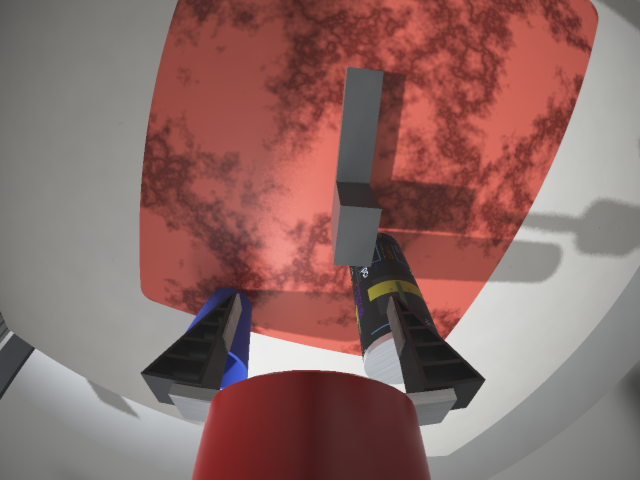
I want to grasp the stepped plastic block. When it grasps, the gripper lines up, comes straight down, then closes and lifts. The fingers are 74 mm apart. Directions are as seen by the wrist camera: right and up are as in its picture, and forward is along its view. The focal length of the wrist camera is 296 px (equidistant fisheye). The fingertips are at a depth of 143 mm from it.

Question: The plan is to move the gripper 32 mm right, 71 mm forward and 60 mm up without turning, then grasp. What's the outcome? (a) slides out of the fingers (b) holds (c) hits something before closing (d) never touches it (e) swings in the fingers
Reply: b
